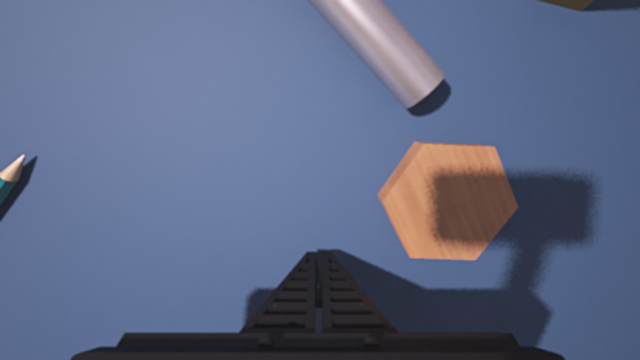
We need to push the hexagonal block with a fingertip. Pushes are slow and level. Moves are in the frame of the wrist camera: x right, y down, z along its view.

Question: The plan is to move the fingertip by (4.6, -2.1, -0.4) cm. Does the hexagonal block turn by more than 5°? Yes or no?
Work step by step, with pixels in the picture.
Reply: The push goes from (318, 255) to (411, 215).
In the picture, it goes mostly right.
The center of mass is at (445, 200).
The push's line passes through the center of mass.
Pushing right, through the center of mass, slides it with almost no turn.
Answer: No

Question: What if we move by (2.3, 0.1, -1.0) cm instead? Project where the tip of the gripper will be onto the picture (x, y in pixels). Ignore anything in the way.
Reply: (366, 262)

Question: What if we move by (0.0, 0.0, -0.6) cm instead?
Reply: (318, 259)

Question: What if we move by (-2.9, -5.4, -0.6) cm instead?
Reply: (260, 149)

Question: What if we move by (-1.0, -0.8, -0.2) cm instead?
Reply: (299, 241)
